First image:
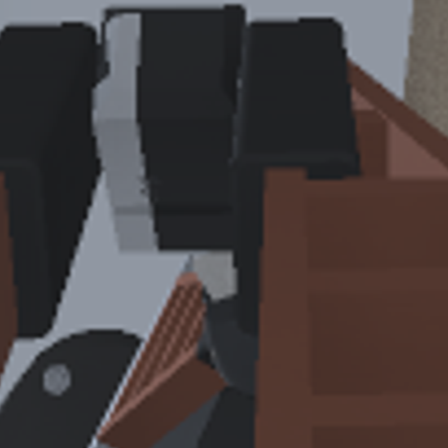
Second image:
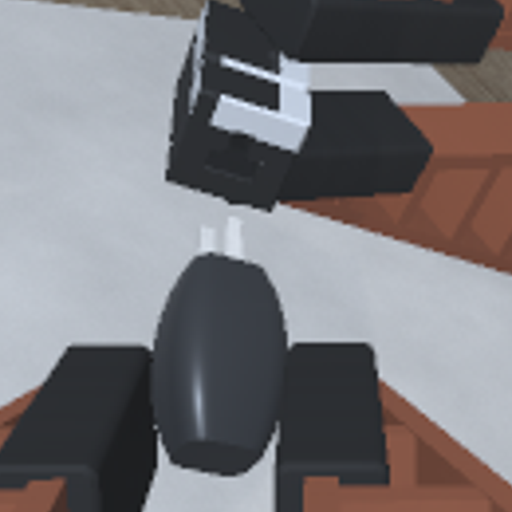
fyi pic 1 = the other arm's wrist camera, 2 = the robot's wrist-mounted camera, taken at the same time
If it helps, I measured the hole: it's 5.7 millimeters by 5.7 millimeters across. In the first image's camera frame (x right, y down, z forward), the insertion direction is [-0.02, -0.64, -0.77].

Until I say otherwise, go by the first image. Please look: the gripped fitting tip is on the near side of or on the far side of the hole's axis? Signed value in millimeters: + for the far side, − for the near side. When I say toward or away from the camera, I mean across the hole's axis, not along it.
0
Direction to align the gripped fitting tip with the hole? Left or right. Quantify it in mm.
left, 2 mm
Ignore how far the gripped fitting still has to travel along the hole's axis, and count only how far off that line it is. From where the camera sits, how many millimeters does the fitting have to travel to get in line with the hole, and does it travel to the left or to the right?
2 mm, to the left
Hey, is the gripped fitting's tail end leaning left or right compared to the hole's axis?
right
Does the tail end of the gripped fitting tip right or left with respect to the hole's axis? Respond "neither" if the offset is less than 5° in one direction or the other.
right
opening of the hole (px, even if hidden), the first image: [188, 199]
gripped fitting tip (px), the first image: [213, 257]
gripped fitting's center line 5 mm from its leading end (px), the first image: [230, 283]
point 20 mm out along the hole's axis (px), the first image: [200, 298]
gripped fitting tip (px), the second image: [224, 228]
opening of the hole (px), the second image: [237, 154]
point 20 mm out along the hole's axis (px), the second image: [233, 261]
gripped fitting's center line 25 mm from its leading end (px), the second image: [216, 437]
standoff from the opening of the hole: 12 mm
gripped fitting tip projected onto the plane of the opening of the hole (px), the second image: [227, 166]
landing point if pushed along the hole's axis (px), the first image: [207, 195]
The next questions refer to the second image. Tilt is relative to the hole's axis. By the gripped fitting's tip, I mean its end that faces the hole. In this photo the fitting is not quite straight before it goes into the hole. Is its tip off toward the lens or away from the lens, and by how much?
Toward the lens, 19.2°
